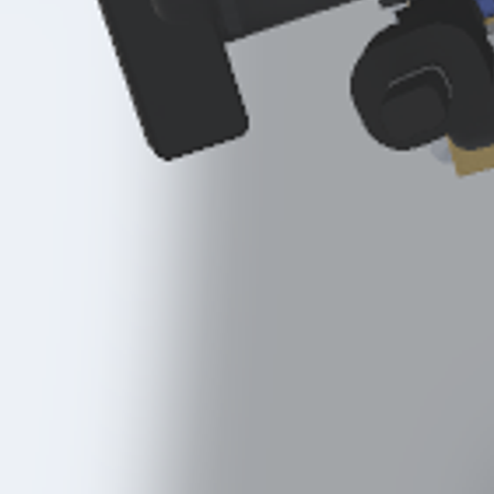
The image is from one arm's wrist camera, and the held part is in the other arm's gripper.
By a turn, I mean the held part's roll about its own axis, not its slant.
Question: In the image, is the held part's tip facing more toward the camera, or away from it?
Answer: toward
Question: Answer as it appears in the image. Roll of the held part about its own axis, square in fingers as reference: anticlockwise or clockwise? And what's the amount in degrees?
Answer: 8° anticlockwise
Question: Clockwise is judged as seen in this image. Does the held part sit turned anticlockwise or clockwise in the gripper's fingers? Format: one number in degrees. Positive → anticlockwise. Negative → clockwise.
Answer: +8
